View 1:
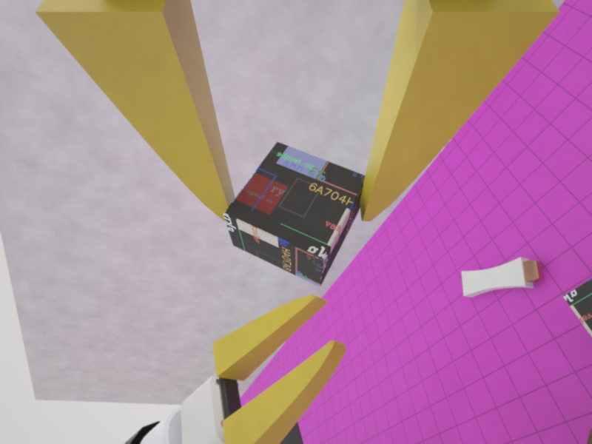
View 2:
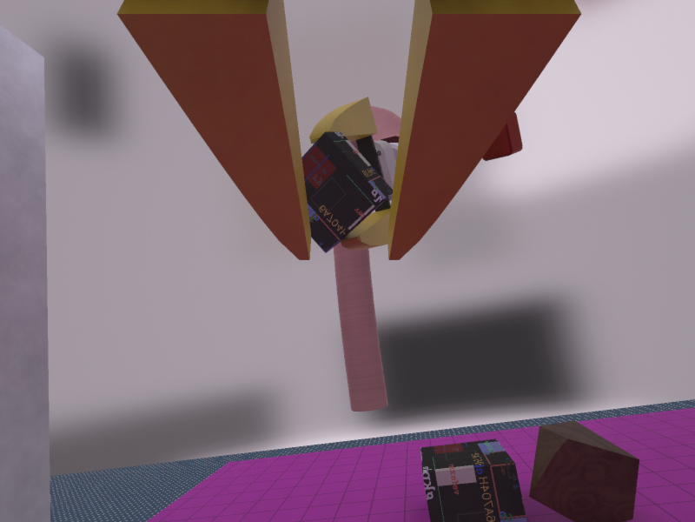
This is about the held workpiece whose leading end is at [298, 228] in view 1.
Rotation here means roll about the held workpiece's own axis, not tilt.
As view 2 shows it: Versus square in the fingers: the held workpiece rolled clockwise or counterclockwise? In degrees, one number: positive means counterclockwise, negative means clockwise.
27
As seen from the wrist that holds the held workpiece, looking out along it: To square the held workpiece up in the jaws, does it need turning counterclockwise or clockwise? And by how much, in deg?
counterclockwise, 27 degrees
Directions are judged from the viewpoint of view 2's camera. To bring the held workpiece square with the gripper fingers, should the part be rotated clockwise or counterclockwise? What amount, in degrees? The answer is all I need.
clockwise, 27 degrees
